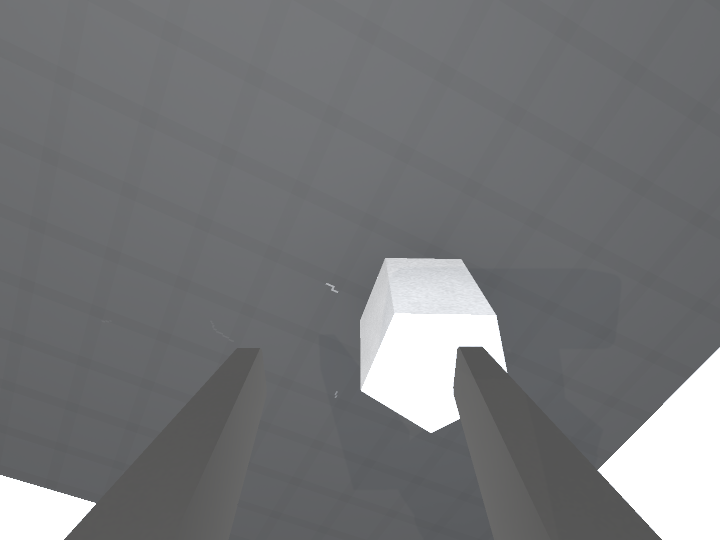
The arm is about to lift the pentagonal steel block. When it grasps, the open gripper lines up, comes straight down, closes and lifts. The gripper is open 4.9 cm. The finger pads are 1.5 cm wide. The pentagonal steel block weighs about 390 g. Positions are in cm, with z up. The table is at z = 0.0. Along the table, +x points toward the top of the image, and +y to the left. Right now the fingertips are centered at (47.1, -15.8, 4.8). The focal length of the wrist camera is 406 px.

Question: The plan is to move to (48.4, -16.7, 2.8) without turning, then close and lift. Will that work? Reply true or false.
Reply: false

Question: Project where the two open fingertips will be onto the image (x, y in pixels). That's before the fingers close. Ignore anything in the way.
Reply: (305, 289) and (474, 288)

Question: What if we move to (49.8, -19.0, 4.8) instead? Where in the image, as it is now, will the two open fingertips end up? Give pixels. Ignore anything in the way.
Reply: (390, 273) and (602, 272)

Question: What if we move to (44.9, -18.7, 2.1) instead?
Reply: (372, 372) and (517, 371)
